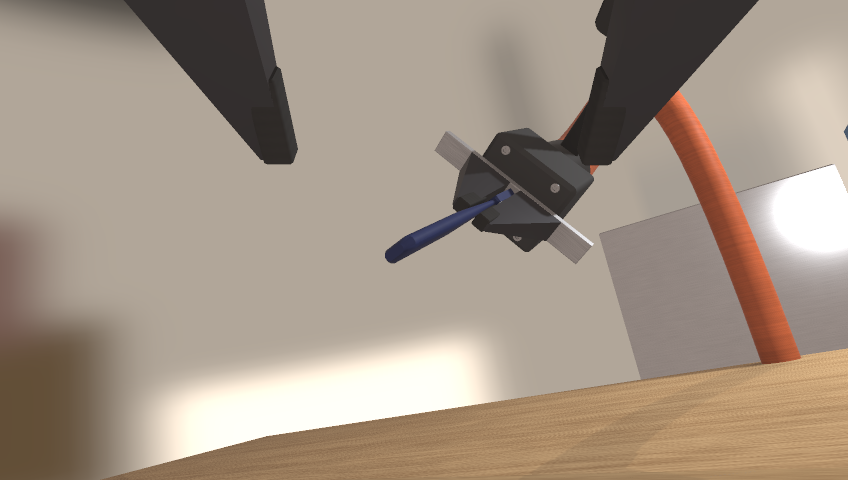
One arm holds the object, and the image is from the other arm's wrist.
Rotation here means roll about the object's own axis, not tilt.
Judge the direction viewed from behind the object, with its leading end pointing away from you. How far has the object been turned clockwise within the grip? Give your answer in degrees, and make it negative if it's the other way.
-18

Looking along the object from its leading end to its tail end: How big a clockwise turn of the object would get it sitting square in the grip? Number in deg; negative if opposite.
-18

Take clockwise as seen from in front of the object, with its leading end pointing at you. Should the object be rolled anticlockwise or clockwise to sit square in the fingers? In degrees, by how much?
18° anticlockwise

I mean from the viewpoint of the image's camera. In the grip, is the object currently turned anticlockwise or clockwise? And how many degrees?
18° clockwise
